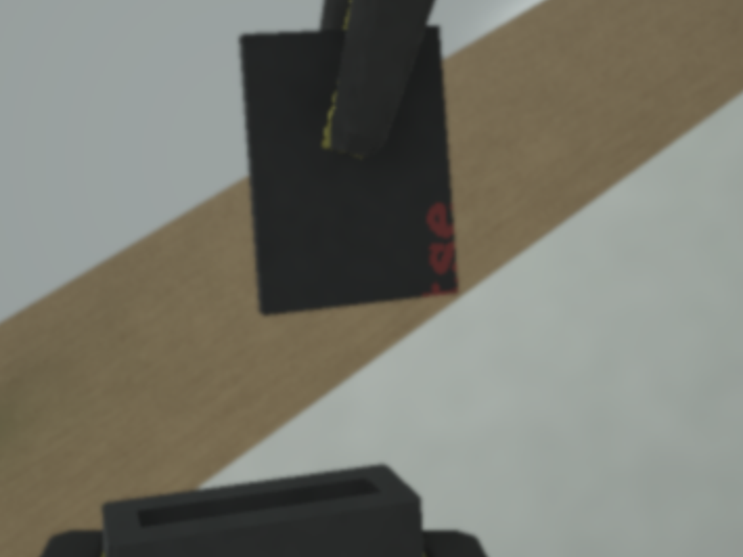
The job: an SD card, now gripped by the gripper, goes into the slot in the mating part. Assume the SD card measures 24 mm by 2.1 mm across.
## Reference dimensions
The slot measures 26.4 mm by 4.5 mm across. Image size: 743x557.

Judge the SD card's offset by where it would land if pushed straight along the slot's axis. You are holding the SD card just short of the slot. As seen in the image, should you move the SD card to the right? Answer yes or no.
No
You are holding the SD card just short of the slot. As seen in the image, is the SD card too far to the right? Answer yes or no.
Yes
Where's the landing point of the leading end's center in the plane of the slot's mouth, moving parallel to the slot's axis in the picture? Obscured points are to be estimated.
(367, 466)
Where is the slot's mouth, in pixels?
(260, 501)
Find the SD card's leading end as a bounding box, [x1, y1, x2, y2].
[258, 291, 458, 316]
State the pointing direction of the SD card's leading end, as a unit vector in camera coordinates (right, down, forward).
[0.07, 1.00, 0.01]
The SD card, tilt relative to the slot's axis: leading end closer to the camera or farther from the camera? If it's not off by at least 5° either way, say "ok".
ok
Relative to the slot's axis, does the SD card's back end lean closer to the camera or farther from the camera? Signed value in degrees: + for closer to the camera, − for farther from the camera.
-1.4
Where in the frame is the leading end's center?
(360, 303)
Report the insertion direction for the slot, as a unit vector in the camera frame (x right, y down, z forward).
[0.05, 1.00, 0.04]
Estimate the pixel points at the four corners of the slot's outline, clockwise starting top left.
(136, 510), (367, 477), (381, 492), (140, 527)
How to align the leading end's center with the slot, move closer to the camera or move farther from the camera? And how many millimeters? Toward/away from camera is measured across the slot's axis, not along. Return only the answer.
9.1 mm closer
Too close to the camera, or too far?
Too far.
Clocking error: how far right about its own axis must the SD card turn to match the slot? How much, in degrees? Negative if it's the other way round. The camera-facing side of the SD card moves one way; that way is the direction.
-0.1
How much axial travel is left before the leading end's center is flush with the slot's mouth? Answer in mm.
19.4 mm
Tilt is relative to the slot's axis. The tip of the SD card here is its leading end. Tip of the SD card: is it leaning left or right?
Right.
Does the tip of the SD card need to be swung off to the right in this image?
No.
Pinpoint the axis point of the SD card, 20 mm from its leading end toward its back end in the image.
(348, 132)
